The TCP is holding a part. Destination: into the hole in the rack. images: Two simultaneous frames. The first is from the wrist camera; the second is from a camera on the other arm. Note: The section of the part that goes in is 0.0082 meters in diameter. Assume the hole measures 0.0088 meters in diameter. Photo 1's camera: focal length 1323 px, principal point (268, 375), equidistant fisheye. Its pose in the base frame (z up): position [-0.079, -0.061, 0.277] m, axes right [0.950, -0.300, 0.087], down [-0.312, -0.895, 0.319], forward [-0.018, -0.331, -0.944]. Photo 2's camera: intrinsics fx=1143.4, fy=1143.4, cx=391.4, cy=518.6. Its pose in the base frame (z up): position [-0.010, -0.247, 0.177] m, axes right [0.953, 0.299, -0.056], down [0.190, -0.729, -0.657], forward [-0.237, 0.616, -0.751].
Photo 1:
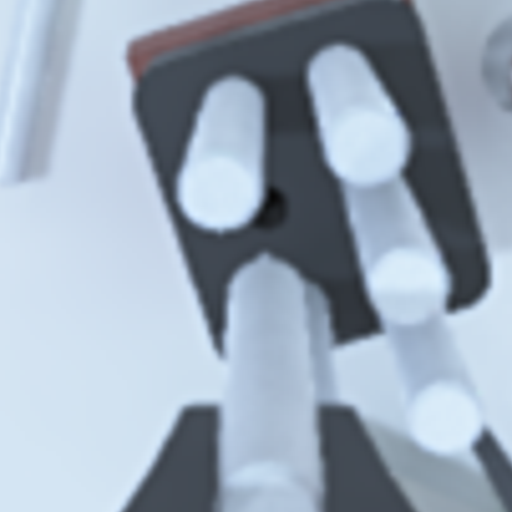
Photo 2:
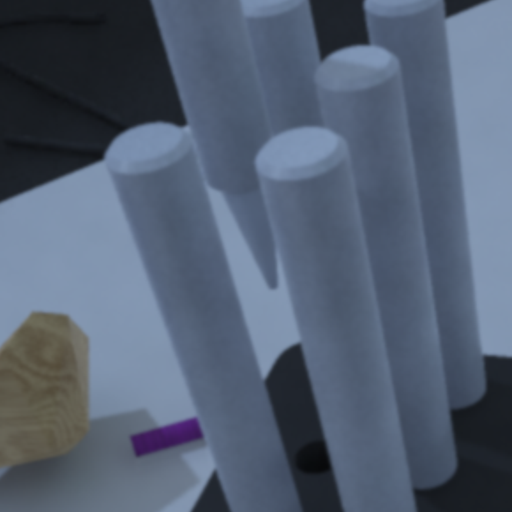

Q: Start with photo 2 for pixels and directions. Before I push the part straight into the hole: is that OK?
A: Yes. It's lined up and straight, so guide it straight in.

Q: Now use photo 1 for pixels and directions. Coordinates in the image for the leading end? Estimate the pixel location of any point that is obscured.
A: (266, 258)

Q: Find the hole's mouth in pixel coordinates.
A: (266, 208)

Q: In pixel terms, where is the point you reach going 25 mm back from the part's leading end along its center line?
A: (267, 304)

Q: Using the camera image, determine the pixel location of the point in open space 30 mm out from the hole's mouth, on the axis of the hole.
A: (266, 248)

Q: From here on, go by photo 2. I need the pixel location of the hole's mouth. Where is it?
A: (317, 457)

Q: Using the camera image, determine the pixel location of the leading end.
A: (273, 286)

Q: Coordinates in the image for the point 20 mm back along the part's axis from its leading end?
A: (243, 173)

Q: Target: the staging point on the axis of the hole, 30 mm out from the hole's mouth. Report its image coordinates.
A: (282, 325)

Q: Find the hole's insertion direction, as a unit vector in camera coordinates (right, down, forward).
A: [0.14, 0.67, 0.73]

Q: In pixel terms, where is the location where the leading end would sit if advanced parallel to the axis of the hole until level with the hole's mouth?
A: (318, 456)

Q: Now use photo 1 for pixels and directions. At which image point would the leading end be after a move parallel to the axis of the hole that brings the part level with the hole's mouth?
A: (266, 207)

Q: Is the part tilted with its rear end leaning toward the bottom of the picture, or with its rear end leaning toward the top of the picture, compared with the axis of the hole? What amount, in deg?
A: 0.3 degrees down

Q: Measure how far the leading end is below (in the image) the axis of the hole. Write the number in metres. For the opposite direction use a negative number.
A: -0.0002

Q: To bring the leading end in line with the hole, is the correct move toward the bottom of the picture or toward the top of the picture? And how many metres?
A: 0.0002 m down
